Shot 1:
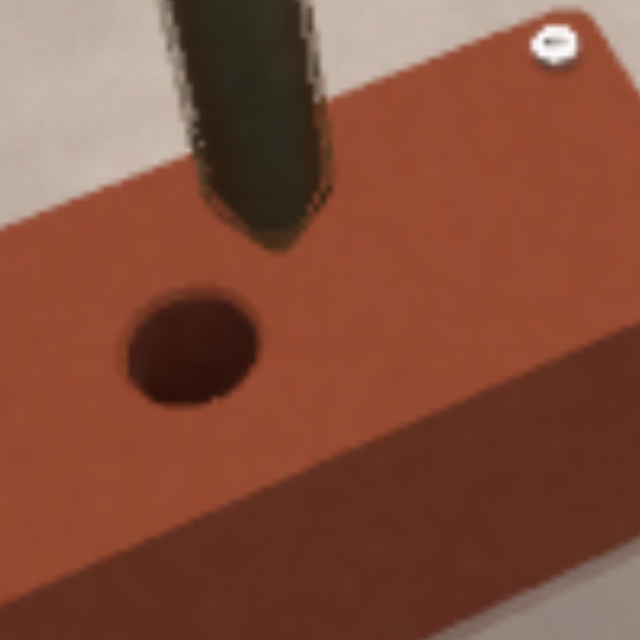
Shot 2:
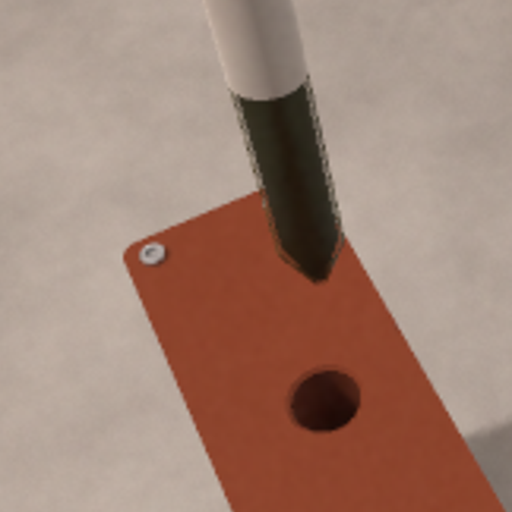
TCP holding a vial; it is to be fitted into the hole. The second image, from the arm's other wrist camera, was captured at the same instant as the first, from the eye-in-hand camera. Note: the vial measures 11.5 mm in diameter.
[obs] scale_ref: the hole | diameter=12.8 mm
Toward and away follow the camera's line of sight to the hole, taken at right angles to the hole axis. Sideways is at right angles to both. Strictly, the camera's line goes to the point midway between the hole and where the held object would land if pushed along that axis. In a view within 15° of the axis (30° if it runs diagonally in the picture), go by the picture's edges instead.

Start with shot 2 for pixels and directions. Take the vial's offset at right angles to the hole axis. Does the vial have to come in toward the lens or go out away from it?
in
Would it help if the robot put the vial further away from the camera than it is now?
No
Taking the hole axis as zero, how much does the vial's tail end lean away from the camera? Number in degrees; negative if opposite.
4
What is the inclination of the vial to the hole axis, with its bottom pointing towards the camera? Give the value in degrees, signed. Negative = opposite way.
4
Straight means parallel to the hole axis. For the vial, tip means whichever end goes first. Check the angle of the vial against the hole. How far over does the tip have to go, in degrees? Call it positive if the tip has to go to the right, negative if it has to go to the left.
+3°
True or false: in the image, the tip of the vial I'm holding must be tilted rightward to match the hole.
True
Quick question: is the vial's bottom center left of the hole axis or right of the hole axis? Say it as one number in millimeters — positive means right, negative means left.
6.4
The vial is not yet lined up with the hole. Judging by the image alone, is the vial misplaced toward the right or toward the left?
Toward the right
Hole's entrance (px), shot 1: [190, 346]
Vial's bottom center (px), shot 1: [279, 240]
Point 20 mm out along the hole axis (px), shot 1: [142, 231]
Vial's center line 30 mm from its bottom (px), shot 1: [241, 36]
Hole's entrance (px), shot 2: [325, 398]
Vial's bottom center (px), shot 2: [319, 278]
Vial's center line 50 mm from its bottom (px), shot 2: [264, 63]
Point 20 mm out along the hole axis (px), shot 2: [303, 344]
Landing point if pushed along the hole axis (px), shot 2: [340, 338]
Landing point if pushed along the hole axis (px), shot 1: [319, 361]
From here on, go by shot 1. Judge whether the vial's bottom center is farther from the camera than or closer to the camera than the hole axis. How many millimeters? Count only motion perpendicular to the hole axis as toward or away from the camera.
Closer, 6.8 mm
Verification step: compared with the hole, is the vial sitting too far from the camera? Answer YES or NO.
NO
